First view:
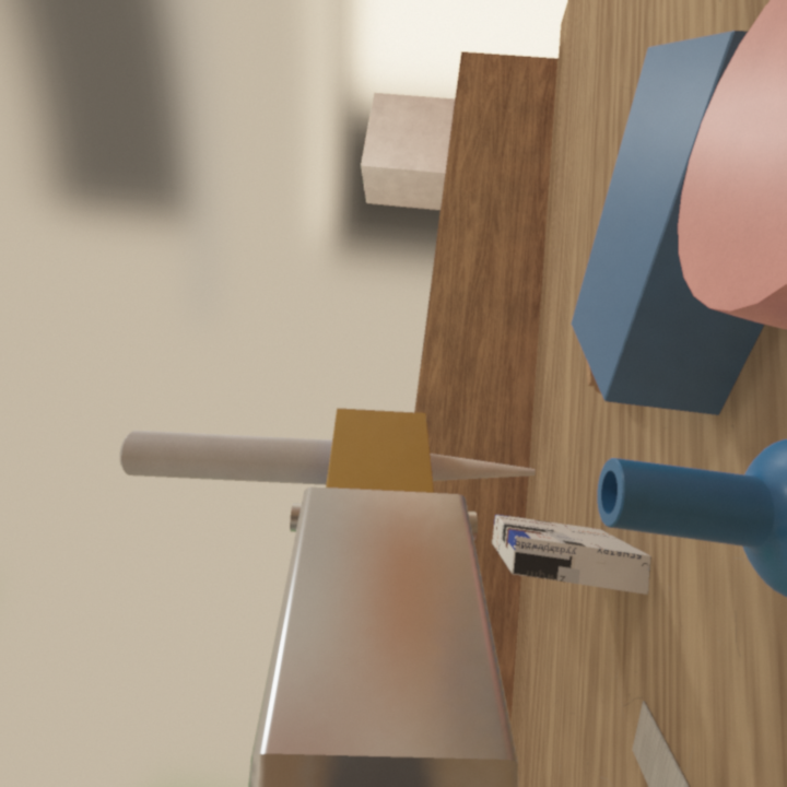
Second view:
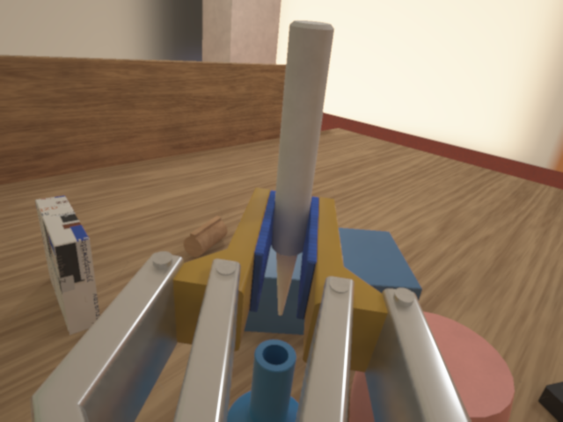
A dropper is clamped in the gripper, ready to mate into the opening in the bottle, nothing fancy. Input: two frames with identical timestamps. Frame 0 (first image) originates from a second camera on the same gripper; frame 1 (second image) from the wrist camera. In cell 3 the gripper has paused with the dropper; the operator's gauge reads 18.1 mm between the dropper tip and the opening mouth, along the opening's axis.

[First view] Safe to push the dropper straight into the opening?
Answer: No. Swing the dropper's tail end 5 degrees toward the top of the picture and 4 degrees away from the viewer, pivoting on its leading end. Move the dropper 2 mm toward the bottom of the picture and 2 mm toward the viewer. Then guide it straight in.
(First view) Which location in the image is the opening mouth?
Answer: [609, 492]
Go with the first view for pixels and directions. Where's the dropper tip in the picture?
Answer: [534, 472]
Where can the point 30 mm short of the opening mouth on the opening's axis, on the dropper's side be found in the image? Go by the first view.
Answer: [488, 475]
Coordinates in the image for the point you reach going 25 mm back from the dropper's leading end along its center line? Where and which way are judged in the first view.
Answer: [437, 467]
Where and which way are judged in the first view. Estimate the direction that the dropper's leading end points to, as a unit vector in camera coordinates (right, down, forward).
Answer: [1.00, 0.05, 0.01]
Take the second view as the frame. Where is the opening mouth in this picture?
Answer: [275, 354]
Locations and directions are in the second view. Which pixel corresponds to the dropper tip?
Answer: [280, 313]
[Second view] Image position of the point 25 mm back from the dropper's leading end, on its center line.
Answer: [285, 264]
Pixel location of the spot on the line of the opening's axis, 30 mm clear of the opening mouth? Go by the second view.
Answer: [282, 294]
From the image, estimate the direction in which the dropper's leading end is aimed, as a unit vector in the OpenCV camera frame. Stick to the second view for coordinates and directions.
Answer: [-0.08, 0.86, 0.51]
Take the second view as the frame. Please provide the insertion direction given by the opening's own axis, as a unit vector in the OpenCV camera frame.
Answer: [-0.10, 0.91, 0.41]
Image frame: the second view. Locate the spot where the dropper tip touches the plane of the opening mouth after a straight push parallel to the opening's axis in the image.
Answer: [276, 348]
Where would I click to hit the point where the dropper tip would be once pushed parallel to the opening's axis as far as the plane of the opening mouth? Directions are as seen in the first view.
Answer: [606, 481]
